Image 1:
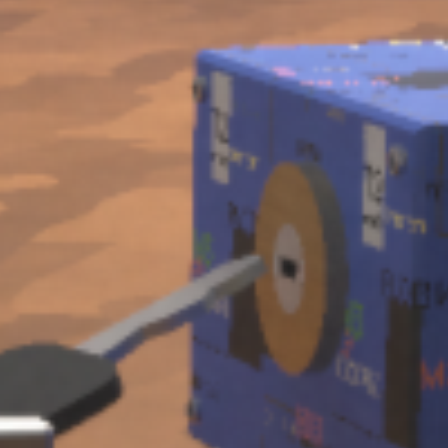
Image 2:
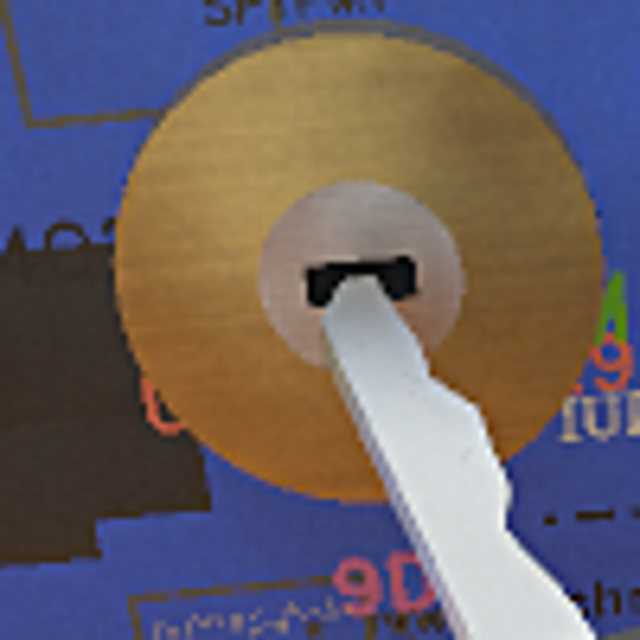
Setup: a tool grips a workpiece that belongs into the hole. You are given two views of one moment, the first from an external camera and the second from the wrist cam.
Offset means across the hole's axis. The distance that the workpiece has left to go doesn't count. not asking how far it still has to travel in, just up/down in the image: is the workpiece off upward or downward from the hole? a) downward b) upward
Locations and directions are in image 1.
b
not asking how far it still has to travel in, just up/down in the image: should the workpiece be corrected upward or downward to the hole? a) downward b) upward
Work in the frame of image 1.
a
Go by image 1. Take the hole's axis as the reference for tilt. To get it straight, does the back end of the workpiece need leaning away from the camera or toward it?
Away from the camera
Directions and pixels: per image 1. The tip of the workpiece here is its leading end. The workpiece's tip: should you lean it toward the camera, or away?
toward
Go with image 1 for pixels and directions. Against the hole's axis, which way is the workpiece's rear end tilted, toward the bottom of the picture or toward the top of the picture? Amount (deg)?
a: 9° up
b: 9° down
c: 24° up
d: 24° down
d
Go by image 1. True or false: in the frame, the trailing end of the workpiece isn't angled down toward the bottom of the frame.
False
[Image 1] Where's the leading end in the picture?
(261, 263)
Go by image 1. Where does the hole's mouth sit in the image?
(289, 268)
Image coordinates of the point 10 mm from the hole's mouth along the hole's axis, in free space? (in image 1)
(218, 271)
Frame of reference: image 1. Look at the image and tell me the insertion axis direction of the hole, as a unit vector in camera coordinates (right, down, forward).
[1.00, -0.04, 0.06]
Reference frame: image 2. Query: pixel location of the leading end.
(357, 293)
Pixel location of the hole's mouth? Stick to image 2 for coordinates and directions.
(361, 281)
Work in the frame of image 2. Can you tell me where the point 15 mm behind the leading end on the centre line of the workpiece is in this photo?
(442, 467)
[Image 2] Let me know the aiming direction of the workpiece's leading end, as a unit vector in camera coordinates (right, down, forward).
[-0.38, -0.77, 0.51]
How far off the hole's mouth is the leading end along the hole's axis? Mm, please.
3.9 mm
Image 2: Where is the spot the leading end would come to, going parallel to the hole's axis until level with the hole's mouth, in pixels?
(358, 268)
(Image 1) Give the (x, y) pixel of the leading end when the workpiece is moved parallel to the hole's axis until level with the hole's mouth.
(289, 262)
